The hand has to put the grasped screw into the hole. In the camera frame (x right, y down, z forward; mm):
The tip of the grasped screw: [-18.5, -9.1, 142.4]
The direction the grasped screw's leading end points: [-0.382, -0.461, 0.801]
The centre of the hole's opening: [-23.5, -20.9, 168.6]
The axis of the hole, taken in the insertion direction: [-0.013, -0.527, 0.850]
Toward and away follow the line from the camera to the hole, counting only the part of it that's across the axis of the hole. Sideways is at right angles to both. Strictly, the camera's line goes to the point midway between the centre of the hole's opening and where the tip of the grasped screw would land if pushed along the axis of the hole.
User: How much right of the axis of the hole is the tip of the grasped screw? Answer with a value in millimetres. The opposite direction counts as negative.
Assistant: 4
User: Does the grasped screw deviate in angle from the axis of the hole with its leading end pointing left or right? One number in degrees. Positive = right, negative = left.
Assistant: -20
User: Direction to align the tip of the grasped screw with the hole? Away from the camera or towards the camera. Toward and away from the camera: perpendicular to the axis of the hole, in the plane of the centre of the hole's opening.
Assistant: Away
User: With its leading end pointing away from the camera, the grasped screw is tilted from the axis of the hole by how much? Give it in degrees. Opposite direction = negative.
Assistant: 8
